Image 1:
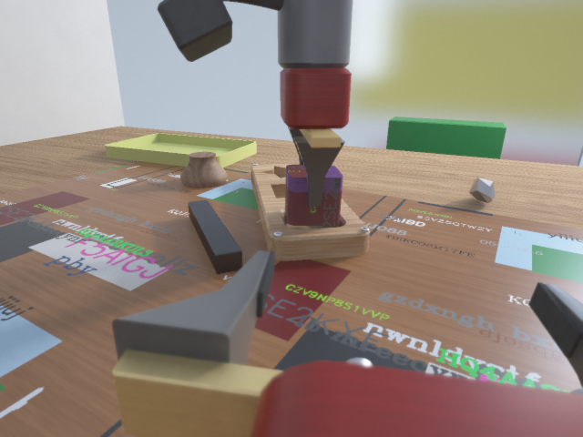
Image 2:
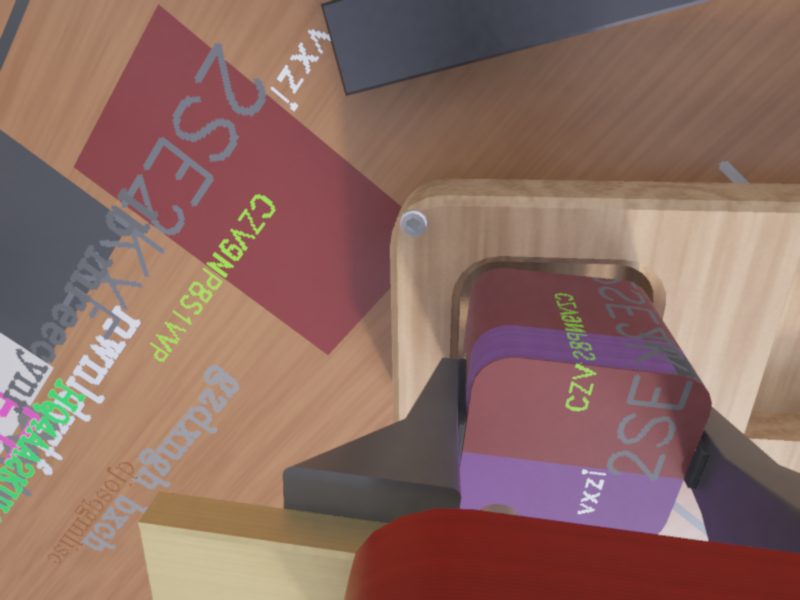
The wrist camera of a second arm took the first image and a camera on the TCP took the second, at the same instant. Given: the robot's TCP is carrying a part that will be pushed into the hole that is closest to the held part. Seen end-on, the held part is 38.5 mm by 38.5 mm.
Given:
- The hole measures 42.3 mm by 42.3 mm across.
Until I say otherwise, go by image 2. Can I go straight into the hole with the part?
Not yet. Roll the part 4.5 degrees counterclockwise, as seen from its rear end. Then push it straight in.
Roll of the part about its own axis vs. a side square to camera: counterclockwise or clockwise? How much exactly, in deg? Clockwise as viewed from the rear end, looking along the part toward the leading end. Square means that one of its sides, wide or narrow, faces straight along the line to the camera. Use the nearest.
clockwise, 21.5 degrees
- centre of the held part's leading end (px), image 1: (311, 216)
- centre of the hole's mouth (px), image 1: (311, 216)
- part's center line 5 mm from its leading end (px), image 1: (311, 210)
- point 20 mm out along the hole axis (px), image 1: (312, 191)
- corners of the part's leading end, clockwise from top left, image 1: (284, 207), (331, 207), (341, 225), (288, 226)
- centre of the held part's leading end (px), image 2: (547, 349)
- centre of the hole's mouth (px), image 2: (550, 351)
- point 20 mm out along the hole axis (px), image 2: (563, 402)
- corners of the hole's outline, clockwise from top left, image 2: (461, 263), (663, 269), (630, 430), (455, 419)
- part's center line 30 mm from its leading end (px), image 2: (568, 436)
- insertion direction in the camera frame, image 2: [0.11, -0.43, 0.90]
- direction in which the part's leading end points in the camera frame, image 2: [0.11, -0.45, 0.89]
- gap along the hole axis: 1 mm
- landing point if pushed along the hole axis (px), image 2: (547, 348)
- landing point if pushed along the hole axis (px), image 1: (311, 217)
